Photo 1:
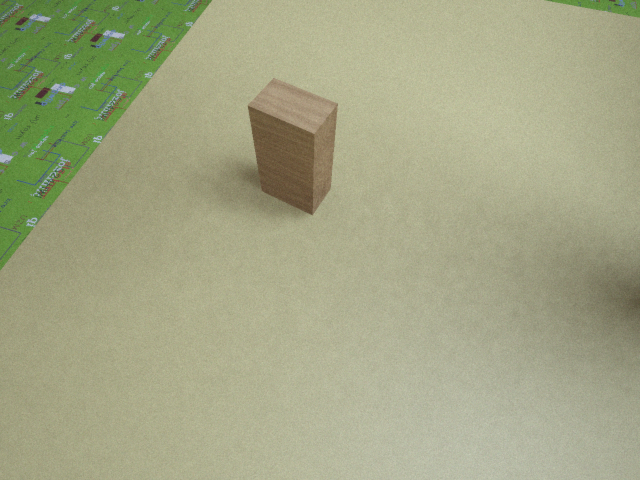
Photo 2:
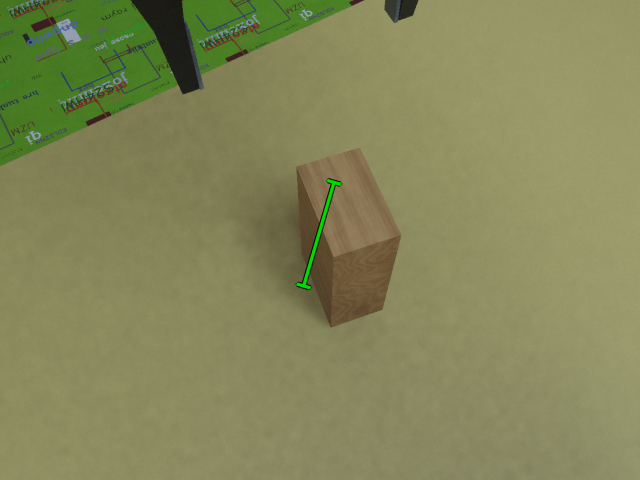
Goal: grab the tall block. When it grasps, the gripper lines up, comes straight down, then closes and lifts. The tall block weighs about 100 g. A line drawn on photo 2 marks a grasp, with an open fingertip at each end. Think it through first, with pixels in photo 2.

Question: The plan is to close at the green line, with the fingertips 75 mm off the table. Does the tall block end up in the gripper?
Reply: Open fingertips: [303, 285] and [334, 182]
Way in: a finger hits the tall block at [329, 157].
Answer: No.
